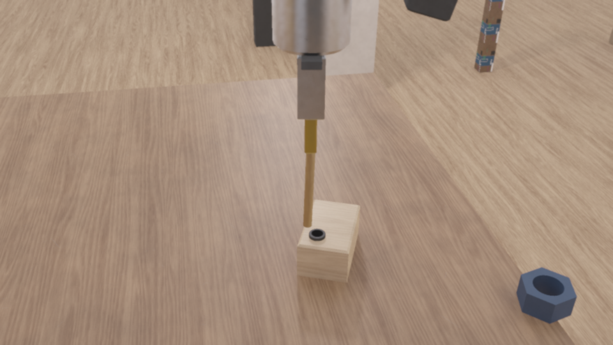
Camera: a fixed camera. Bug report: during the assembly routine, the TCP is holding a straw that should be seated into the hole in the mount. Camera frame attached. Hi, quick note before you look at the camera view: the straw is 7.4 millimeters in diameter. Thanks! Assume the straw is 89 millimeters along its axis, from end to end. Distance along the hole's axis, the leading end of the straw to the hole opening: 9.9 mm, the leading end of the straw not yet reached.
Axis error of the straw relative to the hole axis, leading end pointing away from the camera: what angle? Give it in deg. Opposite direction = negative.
0

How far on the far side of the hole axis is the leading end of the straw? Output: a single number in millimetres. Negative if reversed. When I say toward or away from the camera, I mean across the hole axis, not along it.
-2.0
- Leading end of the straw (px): (307, 225)
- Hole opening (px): (317, 233)
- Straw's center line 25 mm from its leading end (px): (308, 200)
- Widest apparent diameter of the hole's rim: 12 px
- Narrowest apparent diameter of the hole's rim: 7 px
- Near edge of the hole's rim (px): (317, 237)
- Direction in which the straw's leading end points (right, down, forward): [-0.03, 0.85, 0.53]
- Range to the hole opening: 52.5 cm
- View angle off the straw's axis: 53°
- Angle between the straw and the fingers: 2°
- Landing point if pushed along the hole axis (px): (307, 234)
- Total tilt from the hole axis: 1°
